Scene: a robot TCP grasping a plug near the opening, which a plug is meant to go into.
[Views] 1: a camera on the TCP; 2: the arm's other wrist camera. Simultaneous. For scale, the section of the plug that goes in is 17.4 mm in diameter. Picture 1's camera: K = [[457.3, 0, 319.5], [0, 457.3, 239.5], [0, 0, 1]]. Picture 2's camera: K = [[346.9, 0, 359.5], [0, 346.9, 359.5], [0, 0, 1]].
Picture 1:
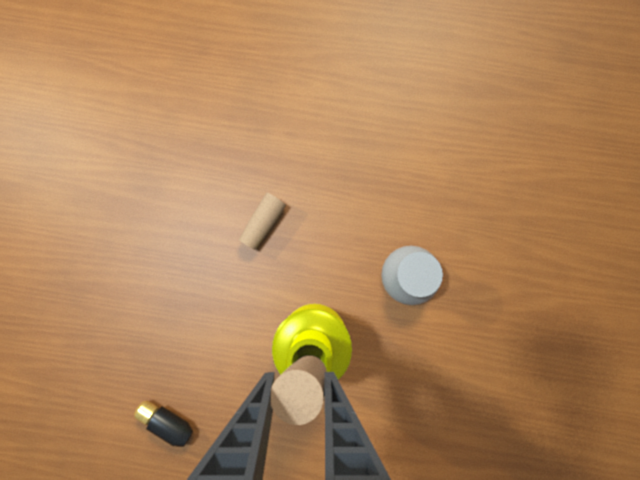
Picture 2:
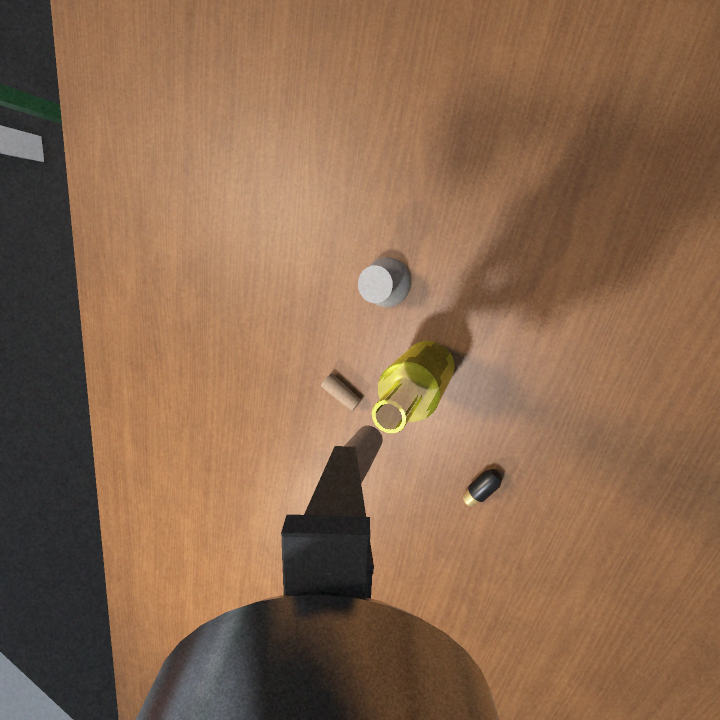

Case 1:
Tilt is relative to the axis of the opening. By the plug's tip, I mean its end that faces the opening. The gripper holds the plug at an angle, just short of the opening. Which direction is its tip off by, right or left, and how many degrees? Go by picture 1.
Right, 4 degrees
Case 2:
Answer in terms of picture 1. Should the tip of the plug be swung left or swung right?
It should be swung left.
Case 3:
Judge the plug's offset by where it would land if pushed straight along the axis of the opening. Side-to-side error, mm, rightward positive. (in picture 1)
1 mm
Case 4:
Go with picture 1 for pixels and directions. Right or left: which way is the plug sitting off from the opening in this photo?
right
